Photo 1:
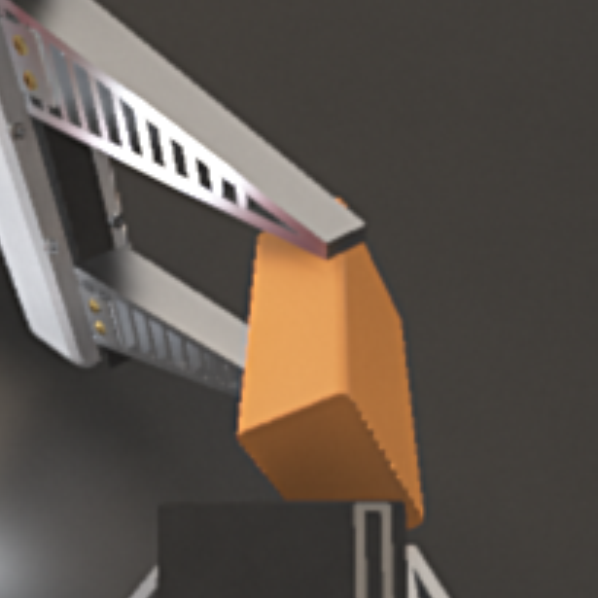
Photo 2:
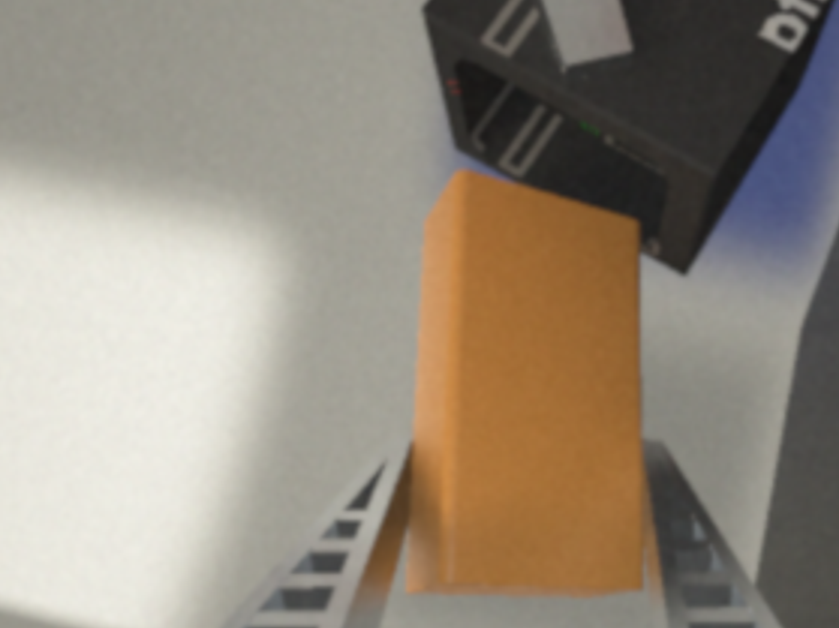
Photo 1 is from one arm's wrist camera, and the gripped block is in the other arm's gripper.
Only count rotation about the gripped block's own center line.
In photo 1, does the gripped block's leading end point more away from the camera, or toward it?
toward
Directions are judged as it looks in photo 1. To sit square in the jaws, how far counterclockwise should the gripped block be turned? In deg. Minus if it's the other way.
-25.9
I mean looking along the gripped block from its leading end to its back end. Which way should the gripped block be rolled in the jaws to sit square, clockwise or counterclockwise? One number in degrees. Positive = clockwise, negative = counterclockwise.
+25.9
